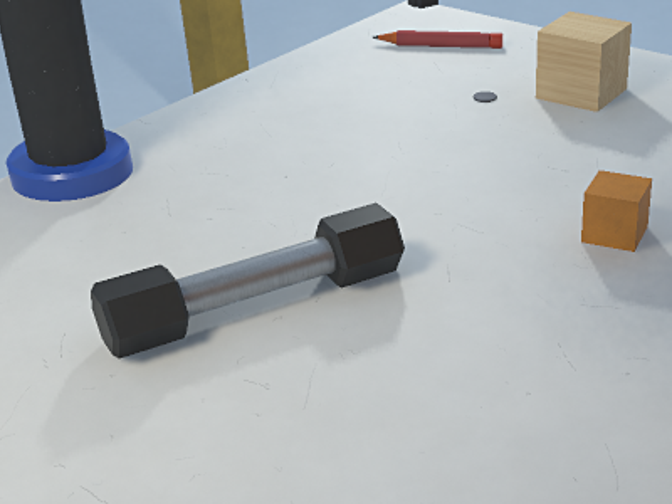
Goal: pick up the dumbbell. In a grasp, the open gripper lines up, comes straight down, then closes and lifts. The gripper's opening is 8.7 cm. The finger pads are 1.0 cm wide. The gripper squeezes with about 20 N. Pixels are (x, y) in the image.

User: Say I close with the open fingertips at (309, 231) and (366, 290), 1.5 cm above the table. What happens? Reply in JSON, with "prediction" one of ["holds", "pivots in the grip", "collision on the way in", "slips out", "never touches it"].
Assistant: {"prediction": "pivots in the grip"}
